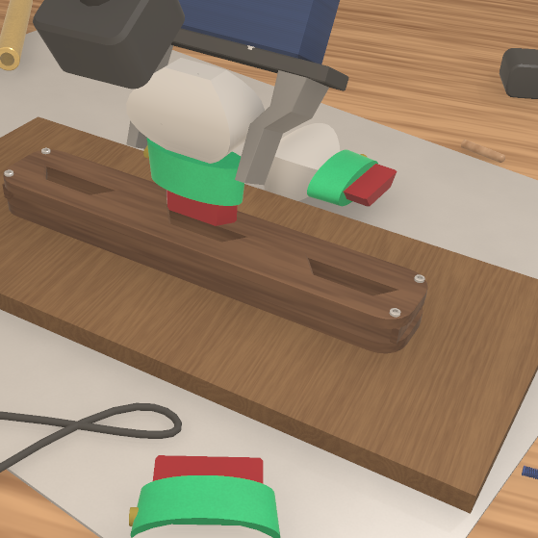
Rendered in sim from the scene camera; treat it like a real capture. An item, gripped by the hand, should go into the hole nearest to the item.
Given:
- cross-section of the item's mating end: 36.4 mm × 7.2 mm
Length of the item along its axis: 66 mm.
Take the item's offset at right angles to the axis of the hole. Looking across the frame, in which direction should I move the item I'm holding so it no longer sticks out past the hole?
To the right.

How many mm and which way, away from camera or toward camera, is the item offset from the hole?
4 mm toward the camera.

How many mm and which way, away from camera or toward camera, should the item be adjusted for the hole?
4 mm away from the camera.
